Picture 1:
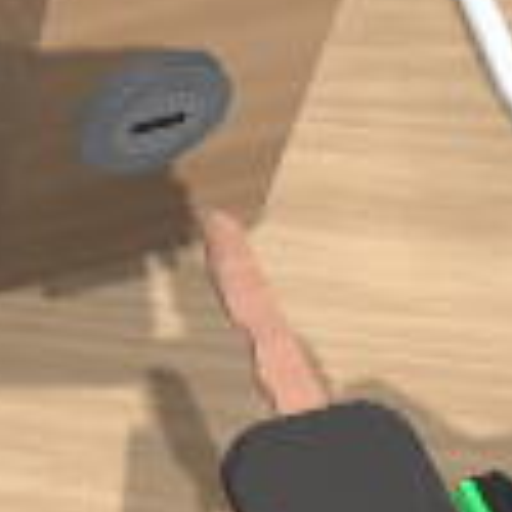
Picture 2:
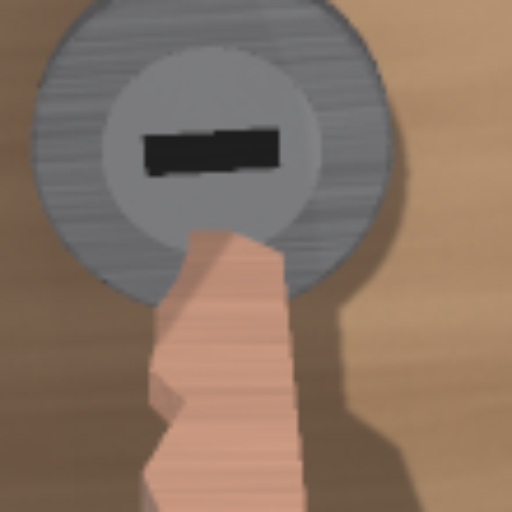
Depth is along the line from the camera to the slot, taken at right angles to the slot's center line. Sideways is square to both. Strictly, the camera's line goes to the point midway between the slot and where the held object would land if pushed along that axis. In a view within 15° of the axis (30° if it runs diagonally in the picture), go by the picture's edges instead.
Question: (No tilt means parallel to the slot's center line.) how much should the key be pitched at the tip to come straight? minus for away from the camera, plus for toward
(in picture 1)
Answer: -2°
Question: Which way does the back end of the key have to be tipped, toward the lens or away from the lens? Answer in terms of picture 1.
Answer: Toward the lens
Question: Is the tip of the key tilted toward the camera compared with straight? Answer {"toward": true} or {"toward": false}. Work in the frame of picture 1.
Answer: {"toward": true}
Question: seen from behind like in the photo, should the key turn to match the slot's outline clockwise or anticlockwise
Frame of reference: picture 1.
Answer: anticlockwise
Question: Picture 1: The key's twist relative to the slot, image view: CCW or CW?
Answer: CW
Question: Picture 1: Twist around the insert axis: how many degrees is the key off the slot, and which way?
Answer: 4°, clockwise
